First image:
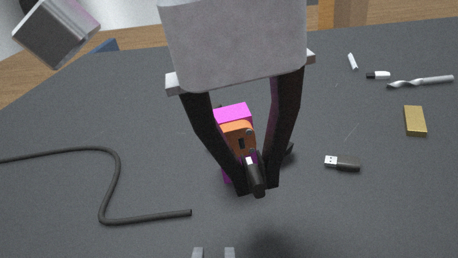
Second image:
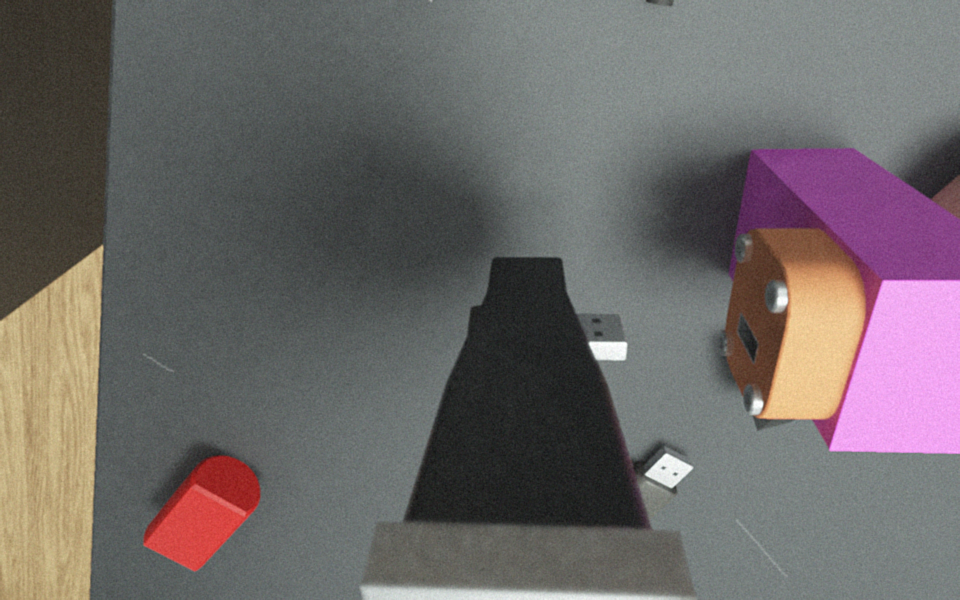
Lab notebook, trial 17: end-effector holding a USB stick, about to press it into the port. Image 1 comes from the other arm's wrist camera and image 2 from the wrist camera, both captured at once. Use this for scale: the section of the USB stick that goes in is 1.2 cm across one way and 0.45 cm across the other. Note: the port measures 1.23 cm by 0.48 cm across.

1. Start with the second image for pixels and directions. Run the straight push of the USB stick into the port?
Yes. It's lined up and straight, so push it straight in.
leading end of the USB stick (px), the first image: [248, 162]
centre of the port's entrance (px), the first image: [241, 143]
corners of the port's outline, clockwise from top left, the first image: [238, 138], [243, 137], [245, 148], [240, 149]
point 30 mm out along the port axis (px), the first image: [249, 164]
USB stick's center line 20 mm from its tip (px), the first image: [254, 178]
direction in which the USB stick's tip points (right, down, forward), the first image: [-0.18, -0.54, 0.82]
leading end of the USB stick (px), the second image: [622, 336]
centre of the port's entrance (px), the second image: [747, 337]
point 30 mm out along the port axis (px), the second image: [607, 336]
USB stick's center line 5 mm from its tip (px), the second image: [599, 336]
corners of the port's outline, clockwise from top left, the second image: [741, 313], [758, 344], [754, 363], [737, 331]
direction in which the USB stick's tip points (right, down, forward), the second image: [1.00, 0.00, -0.07]
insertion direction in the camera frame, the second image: [1.00, 0.01, -0.07]
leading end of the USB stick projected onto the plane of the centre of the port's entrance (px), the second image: [747, 337]
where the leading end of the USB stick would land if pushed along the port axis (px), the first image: [241, 143]
